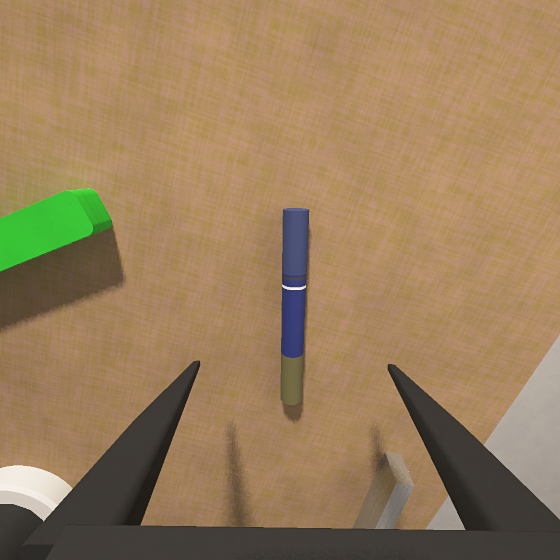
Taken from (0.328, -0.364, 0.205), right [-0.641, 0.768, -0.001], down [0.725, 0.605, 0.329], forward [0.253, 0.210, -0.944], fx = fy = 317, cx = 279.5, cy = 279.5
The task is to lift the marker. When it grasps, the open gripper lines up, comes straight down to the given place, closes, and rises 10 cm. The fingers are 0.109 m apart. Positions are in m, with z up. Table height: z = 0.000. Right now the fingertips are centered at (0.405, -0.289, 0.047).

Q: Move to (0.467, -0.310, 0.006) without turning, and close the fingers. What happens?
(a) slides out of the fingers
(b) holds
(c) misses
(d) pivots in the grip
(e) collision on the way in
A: e

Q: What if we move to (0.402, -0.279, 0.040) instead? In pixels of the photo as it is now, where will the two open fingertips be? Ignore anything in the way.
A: (219, 362) and (399, 365)

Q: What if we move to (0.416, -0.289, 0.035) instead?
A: (194, 363) and (368, 366)

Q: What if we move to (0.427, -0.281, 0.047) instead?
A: (190, 394) and (370, 397)

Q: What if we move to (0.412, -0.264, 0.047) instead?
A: (227, 393) and (408, 396)

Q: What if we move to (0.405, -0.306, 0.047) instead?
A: (176, 347) and (367, 350)

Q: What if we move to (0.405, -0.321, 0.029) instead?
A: (165, 317) and (341, 320)
